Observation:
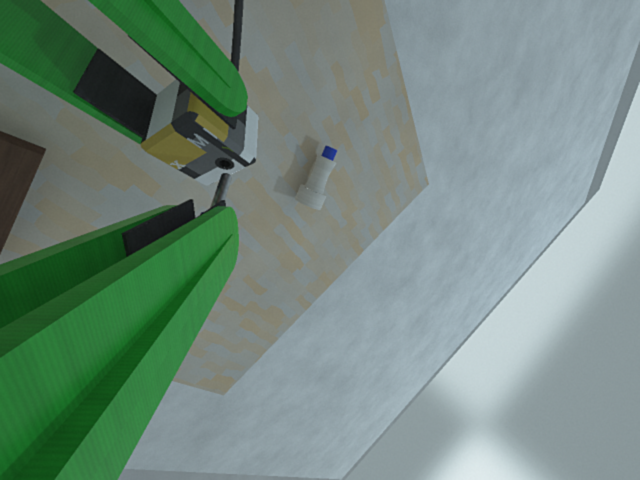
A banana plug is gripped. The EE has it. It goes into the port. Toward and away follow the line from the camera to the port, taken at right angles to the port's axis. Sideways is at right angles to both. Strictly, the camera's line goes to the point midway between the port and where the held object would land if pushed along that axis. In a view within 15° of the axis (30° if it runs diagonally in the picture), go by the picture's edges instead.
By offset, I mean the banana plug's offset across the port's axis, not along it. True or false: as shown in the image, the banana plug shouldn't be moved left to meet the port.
False
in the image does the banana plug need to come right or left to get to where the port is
left
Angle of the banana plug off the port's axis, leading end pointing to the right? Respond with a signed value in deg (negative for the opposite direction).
10
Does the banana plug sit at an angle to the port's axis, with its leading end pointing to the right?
Yes
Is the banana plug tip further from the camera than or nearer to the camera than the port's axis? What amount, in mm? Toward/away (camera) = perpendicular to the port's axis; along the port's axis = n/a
Further, 0.6 mm
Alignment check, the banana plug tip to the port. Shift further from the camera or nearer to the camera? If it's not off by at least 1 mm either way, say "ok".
ok
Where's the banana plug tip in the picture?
(227, 175)
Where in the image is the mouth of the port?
(224, 163)
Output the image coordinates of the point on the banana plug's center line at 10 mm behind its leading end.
(219, 198)
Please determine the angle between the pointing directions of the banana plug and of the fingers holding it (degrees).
47 degrees
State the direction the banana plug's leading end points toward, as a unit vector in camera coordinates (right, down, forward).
[0.15, -0.91, 0.39]
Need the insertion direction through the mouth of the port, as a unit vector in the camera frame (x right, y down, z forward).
[-0.04, -0.92, 0.39]
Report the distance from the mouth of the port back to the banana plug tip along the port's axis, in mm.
4.5 mm
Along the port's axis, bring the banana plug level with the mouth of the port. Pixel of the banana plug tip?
(228, 165)
